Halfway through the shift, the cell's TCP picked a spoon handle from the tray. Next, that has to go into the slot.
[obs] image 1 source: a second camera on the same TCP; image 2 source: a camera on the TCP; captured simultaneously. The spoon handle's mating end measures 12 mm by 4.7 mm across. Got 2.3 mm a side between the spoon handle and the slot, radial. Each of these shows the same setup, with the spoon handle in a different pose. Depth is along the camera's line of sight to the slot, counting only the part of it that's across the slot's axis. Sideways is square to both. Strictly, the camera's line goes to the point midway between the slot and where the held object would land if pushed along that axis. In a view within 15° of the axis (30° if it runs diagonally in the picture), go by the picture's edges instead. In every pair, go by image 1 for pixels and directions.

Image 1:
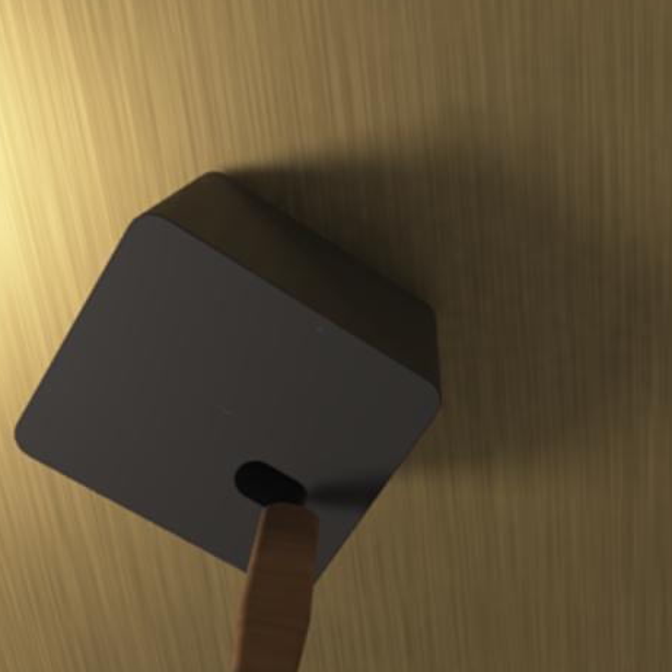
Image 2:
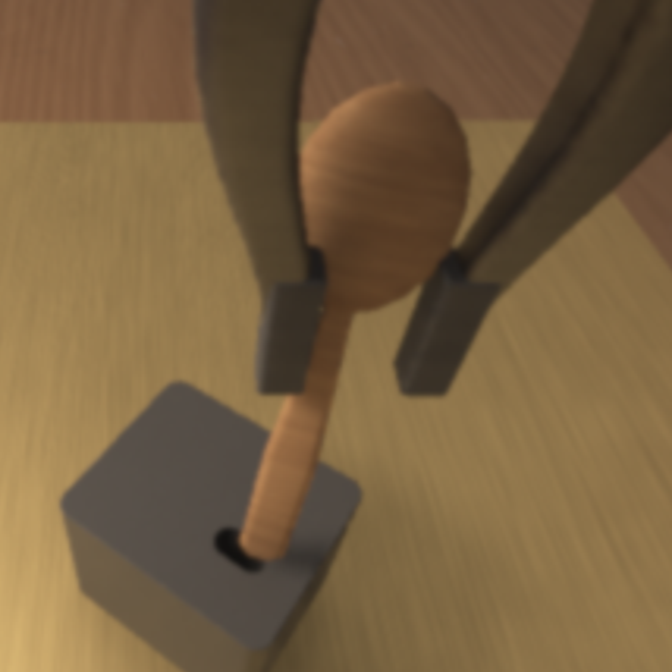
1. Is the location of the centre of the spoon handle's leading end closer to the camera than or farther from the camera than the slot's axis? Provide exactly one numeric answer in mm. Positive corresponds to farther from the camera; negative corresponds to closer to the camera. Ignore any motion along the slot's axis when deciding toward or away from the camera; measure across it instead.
1.3

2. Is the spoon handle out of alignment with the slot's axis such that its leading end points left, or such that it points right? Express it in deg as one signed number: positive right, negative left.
-1.8
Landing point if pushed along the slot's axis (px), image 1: (294, 500)
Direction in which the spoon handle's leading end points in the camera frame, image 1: [-0.09, -0.25, 0.96]

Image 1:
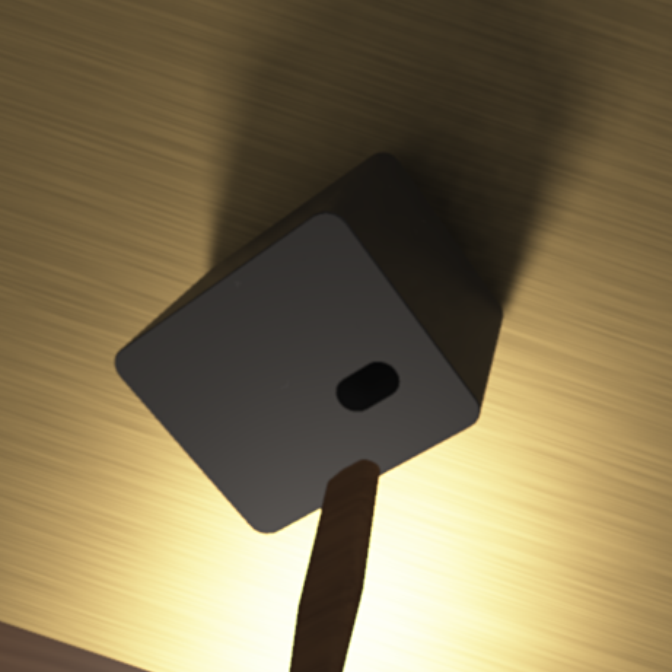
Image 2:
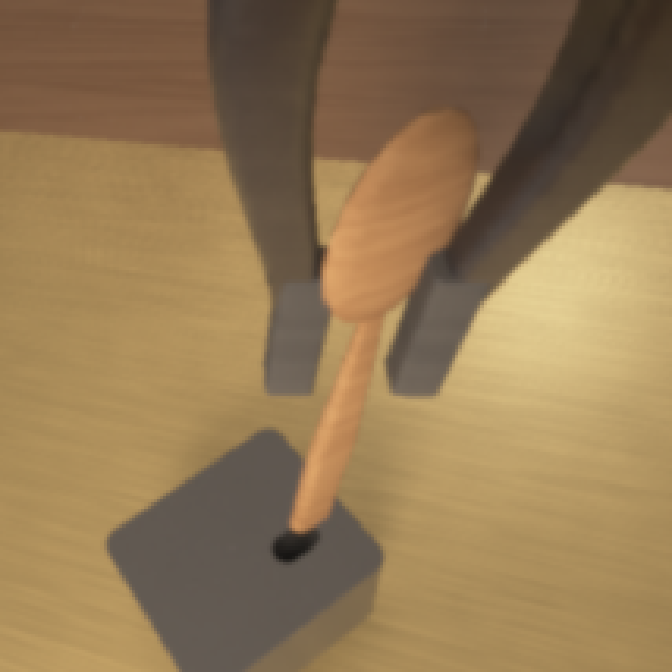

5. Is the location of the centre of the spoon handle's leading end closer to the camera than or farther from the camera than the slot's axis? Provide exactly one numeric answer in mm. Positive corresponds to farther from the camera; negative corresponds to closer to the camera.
2.9

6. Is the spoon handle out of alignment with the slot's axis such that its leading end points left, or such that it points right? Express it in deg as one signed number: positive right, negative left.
-6.2
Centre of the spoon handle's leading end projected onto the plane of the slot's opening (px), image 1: (383, 406)
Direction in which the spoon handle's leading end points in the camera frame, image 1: [0.00, -0.38, 0.93]
